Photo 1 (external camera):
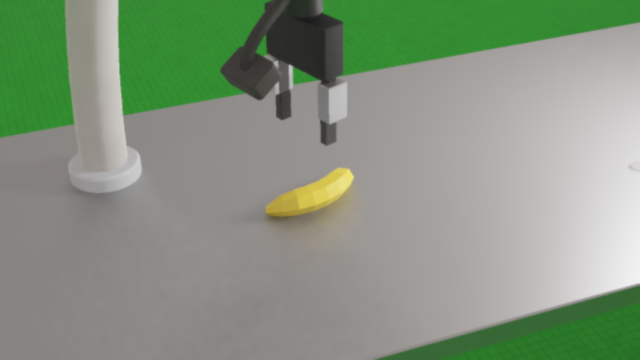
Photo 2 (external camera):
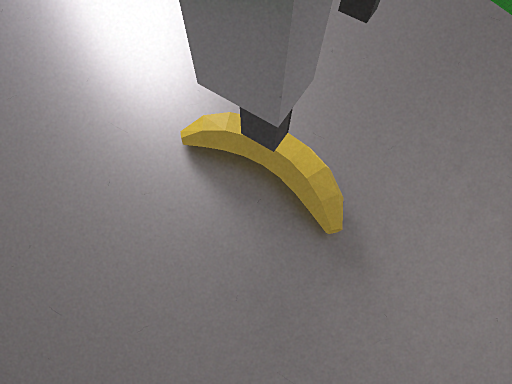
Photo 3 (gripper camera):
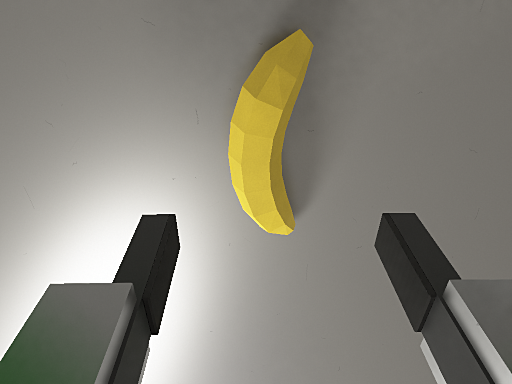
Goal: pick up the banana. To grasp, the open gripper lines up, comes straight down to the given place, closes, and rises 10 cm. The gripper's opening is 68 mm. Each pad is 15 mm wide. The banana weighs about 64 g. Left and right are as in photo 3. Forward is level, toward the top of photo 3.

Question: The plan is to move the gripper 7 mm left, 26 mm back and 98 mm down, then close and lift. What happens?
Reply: It's held firmly, and lifts cleanly.

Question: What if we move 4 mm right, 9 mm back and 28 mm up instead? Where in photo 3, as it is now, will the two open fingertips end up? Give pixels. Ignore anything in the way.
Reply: (177, 318) and (415, 315)

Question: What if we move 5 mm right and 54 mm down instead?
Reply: (207, 157) and (350, 157)

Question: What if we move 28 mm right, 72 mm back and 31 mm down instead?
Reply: (258, 298) and (385, 297)

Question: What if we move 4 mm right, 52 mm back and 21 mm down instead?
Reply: (207, 287) and (350, 286)
